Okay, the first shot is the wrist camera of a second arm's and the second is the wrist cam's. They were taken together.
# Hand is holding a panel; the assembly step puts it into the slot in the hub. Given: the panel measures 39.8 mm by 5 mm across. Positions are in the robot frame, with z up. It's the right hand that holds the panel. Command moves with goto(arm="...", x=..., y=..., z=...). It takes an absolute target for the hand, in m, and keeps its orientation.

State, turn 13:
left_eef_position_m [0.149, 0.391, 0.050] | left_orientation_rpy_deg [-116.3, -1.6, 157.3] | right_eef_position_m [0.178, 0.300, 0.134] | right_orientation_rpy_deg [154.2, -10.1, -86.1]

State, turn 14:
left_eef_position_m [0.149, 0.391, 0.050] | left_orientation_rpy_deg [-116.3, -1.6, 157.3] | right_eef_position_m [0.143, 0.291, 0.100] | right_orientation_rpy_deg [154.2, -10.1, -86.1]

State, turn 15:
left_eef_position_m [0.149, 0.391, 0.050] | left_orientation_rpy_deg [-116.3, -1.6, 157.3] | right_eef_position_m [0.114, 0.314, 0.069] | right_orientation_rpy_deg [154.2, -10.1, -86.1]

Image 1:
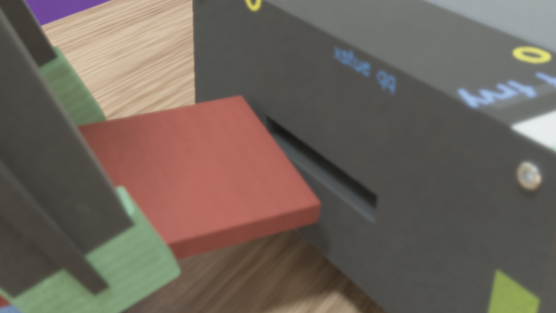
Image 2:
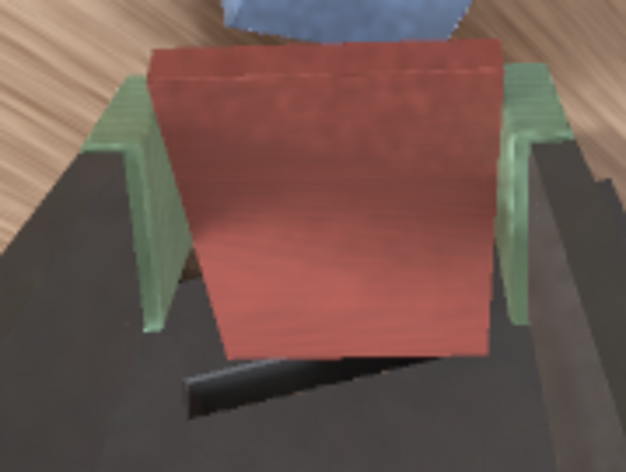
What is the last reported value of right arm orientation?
[154.2, -10.1, -86.1]
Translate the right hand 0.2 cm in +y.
goto(arm="right", x=0.114, y=0.316, z=0.069)
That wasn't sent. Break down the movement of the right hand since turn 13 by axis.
[-0.064, 0.014, -0.065]
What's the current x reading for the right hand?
0.114 m
